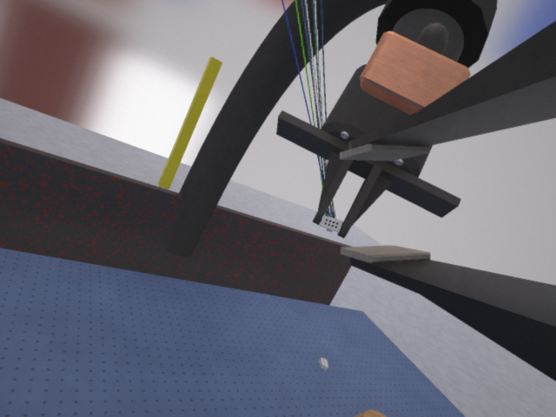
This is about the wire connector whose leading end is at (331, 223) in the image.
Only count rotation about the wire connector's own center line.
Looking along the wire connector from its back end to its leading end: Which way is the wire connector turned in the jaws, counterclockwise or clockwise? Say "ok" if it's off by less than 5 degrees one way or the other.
Clockwise
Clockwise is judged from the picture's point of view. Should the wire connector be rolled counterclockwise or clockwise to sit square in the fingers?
Clockwise
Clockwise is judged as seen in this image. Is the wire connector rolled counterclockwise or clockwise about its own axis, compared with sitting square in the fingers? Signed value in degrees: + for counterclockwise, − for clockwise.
9
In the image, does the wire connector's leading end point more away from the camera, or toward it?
Toward
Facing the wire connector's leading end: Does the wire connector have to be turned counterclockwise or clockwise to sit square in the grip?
Clockwise
